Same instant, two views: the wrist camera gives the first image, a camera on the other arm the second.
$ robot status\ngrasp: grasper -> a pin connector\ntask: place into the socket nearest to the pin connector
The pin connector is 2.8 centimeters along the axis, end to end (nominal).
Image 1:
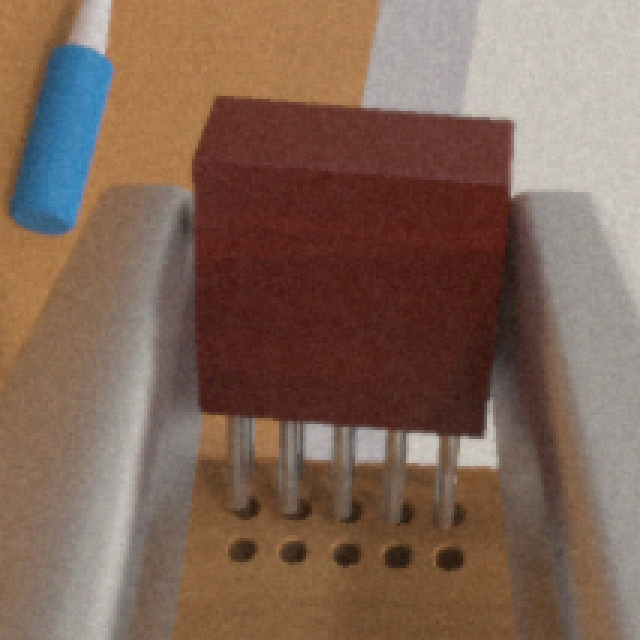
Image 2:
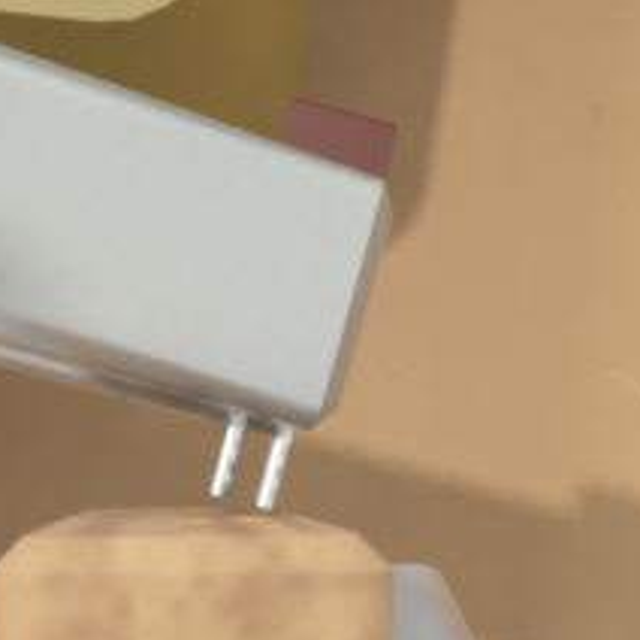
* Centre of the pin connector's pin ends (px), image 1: (341, 496)
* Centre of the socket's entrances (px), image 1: (346, 530)
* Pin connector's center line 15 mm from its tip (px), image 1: (350, 314)
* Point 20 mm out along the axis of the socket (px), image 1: (349, 343)
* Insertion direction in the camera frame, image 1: [-0.02, 0.63, 0.77]
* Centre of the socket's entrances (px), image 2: (213, 511)
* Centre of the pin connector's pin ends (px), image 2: (242, 499)
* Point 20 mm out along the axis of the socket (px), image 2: (210, 242)
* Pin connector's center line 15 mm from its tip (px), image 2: (293, 306)
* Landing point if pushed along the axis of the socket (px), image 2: (242, 511)
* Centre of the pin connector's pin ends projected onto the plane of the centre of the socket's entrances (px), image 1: (341, 503)
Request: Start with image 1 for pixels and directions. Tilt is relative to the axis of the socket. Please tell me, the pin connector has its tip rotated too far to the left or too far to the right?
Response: Too far to the left.
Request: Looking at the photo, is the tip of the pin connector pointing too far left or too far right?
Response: It's pointing too far left.
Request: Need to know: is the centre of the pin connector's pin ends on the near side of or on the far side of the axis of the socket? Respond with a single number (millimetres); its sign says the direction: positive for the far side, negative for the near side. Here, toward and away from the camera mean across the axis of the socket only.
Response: 2.3
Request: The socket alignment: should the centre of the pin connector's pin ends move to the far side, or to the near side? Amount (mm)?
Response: 2.3 mm to the near side
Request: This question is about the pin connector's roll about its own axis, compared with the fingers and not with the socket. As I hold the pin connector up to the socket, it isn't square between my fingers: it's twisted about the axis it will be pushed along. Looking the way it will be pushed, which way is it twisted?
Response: Clockwise
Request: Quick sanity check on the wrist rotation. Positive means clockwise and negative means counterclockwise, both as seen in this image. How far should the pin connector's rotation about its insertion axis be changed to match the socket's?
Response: -4°
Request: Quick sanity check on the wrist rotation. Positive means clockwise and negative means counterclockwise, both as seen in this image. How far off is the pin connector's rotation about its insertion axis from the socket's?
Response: 4°
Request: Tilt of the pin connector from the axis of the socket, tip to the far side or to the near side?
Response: Near side
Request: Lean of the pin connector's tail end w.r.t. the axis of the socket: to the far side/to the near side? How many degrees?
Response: 16 deg to the far side
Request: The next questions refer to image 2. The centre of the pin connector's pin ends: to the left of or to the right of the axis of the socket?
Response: Right
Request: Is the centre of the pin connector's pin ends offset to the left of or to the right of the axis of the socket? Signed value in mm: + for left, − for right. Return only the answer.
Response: -2.2
